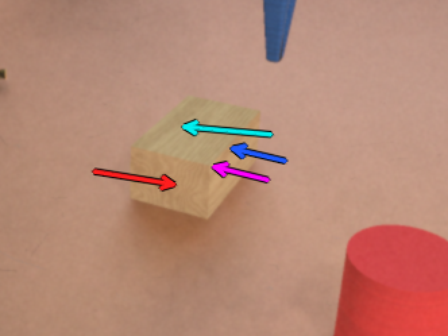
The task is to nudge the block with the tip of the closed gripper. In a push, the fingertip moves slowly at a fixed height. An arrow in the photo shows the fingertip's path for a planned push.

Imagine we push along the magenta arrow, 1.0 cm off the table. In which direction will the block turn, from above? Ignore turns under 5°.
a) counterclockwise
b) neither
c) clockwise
b
